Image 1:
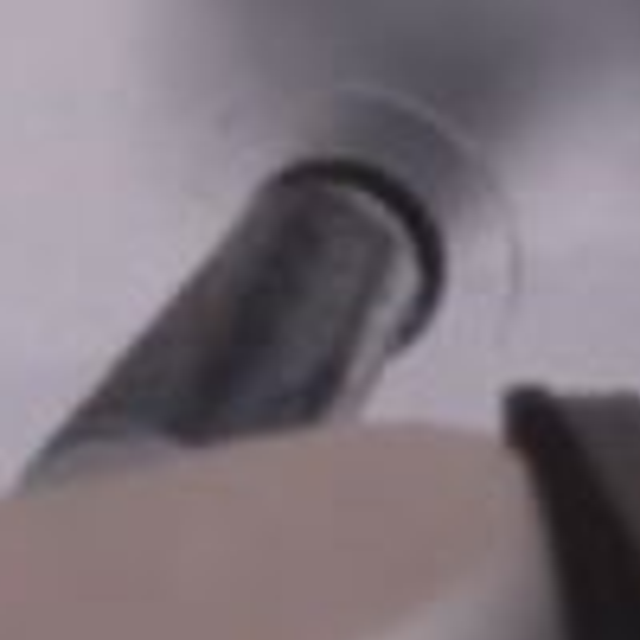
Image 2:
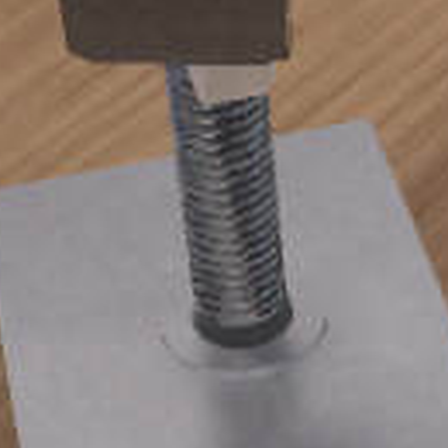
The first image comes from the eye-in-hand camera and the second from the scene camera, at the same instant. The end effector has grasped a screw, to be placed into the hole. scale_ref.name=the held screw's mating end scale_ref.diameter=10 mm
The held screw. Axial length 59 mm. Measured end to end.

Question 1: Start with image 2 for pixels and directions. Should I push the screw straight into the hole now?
Yes. It's lined up and straight, so guide it straight in.
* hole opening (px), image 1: (337, 261)
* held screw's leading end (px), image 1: (324, 274)
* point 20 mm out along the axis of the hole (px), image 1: (234, 401)
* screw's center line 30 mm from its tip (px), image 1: (151, 511)
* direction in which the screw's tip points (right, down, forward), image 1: [0.24, -0.29, 0.93]
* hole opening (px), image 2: (243, 311)
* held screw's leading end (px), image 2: (240, 296)
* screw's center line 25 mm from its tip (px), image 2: (218, 105)
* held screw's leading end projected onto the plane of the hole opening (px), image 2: (242, 312)
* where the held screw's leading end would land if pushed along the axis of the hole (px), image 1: (334, 259)
